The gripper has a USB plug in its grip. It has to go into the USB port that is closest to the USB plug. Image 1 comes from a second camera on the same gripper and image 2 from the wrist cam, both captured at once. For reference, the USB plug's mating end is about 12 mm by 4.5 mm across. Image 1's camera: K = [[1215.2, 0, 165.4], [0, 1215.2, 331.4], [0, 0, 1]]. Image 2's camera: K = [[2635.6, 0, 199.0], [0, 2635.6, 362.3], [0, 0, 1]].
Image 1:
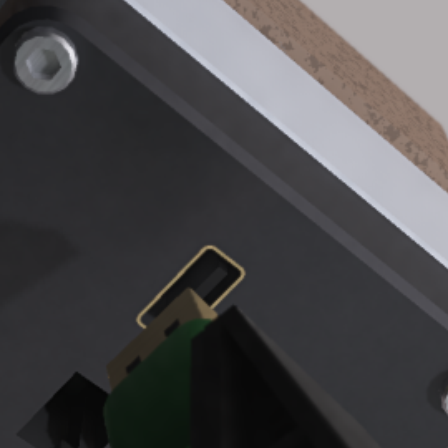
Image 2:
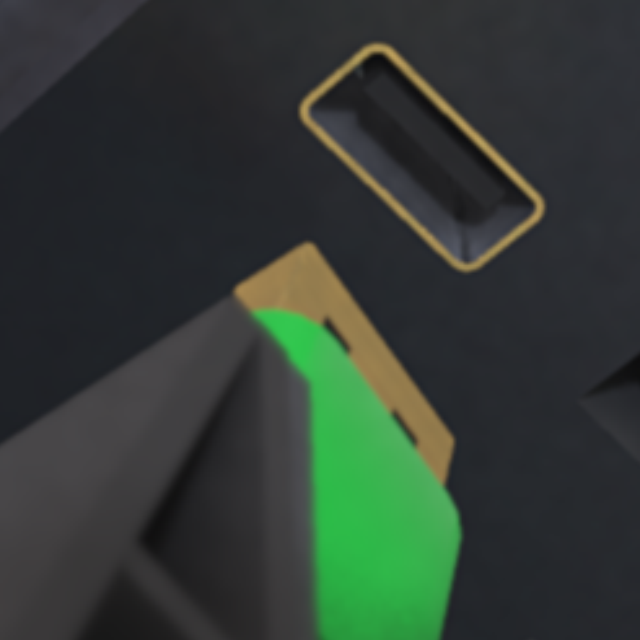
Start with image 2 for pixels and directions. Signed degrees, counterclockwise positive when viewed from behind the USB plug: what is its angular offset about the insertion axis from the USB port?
-7
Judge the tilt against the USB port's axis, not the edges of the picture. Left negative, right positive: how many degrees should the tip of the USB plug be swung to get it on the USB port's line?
-8°
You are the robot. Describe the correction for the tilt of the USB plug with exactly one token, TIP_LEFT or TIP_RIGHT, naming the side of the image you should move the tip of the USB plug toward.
TIP_LEFT
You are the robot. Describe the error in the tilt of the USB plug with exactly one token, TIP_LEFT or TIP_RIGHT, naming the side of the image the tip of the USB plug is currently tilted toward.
TIP_RIGHT
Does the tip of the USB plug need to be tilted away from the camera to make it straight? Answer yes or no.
no
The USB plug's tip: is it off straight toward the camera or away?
Away, by 11°.
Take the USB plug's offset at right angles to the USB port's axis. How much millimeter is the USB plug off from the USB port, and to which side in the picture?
5 mm to the left
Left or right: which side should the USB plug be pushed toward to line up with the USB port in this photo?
right
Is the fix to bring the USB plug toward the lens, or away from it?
Toward the lens, 2 mm.
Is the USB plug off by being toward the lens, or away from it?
Away from the lens, 2 mm.
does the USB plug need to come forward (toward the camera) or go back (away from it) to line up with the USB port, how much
forward, 2 mm
